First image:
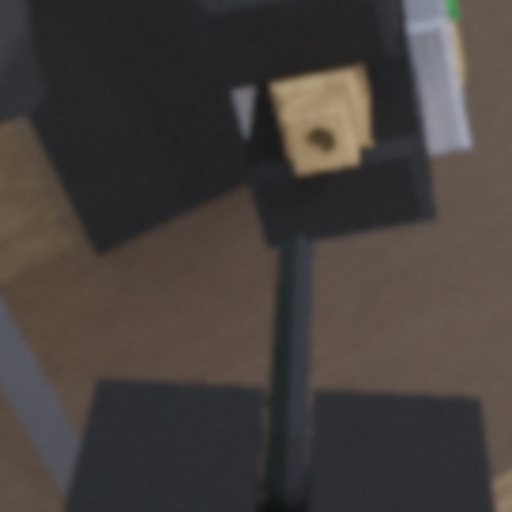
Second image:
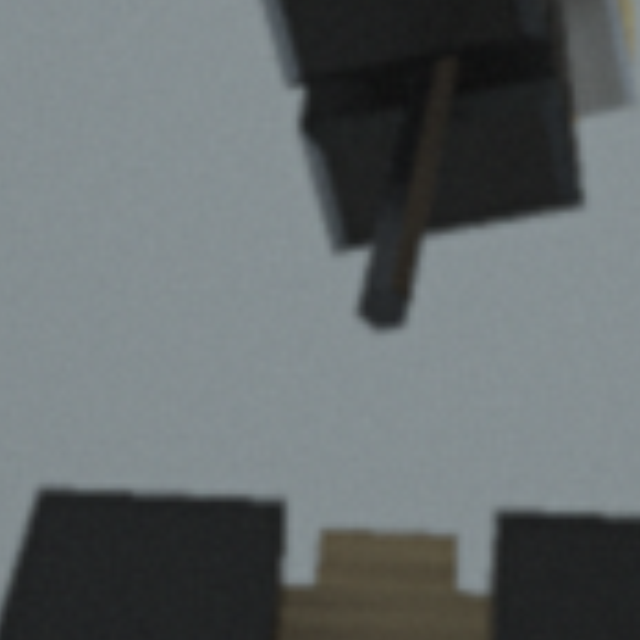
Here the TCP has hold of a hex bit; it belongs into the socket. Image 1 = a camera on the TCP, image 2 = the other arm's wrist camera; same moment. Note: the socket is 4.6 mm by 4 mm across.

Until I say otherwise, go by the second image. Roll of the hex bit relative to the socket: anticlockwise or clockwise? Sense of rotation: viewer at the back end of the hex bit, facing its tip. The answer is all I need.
Clockwise
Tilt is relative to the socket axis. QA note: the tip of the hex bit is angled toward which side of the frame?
Left
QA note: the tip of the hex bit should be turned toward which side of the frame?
Right
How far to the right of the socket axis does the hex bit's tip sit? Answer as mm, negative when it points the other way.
-1.4
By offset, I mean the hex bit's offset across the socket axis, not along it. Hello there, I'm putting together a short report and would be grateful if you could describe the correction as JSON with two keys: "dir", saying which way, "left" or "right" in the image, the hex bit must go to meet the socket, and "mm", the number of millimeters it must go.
{"dir": "right", "mm": 1.4}
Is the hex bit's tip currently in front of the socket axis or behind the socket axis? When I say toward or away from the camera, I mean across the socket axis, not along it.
In front
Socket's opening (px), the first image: (319, 142)
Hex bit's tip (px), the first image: (295, 248)
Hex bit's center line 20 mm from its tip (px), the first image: (288, 382)
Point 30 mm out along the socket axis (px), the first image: (315, 282)
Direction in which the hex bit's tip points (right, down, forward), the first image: [0.01, -0.50, 0.87]
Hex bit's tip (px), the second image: (382, 311)
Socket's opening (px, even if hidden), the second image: (387, 577)
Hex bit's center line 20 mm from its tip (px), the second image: (412, 167)
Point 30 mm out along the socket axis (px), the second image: (402, 296)
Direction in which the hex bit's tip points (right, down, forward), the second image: [-0.07, 0.42, -0.90]
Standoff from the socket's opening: 25.1 mm
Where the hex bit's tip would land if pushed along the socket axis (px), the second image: (365, 550)
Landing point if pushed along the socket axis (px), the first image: (301, 135)
